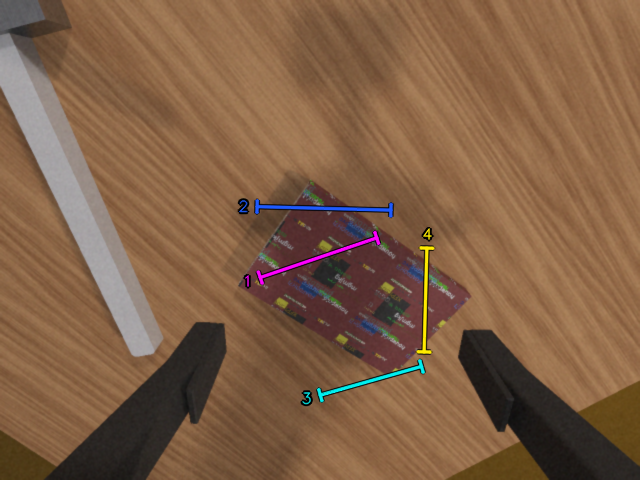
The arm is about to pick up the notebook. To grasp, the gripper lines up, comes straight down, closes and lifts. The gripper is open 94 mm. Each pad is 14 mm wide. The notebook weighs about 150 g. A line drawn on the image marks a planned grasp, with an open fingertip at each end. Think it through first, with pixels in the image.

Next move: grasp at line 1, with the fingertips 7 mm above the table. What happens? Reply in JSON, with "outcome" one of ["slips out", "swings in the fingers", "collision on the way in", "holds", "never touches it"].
Open fingertips: (260, 277) and (376, 237)
Way in: a finger hits the notebook at (375, 232).
Answer: {"outcome": "collision on the way in"}
